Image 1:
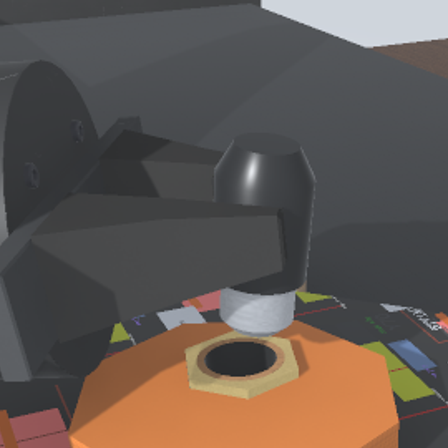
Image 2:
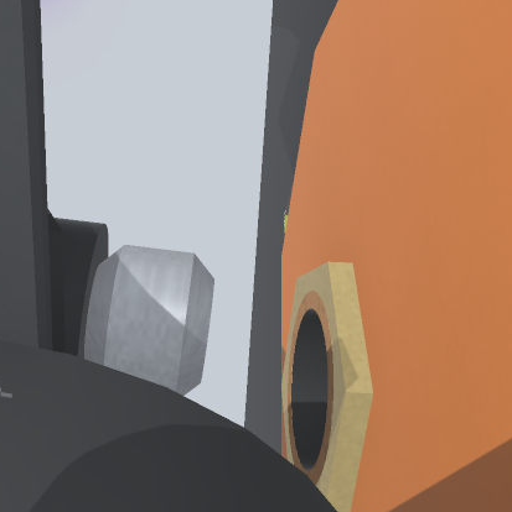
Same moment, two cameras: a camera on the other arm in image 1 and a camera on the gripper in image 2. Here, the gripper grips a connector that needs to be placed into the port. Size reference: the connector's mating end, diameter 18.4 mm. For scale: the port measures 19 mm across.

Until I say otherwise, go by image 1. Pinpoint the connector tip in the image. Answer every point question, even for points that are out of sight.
(256,324)
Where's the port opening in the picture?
(240,358)
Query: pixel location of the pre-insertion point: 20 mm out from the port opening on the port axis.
(235,287)
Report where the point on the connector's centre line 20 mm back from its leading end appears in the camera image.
(260,250)
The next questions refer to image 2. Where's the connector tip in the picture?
(207,330)
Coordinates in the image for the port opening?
(308,388)
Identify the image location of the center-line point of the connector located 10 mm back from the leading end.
(125,319)
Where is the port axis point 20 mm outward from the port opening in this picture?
(138,379)
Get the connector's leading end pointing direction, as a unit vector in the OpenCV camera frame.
[0.98, 0.13, -0.15]
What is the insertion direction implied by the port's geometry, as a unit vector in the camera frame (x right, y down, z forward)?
[1.00, 0.05, -0.07]
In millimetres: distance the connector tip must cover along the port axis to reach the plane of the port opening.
11.9 mm
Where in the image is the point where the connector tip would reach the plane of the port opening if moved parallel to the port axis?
(307,335)
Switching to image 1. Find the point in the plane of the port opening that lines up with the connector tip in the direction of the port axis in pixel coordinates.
(258,366)
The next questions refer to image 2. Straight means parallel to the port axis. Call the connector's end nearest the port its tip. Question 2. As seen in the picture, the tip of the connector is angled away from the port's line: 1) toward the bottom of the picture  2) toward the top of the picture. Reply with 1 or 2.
1
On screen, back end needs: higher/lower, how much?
Lower, 5°
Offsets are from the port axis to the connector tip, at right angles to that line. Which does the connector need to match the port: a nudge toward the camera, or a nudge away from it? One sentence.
It needs a nudge toward the camera.
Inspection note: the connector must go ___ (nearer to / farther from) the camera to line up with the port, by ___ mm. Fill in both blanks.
Nearer to, 1.3 mm
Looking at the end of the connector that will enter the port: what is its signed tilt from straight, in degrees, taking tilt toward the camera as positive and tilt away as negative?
4°
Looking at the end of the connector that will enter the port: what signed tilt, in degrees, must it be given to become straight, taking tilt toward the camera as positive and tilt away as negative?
-4°
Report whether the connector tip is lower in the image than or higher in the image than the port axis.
higher
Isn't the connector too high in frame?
Yes
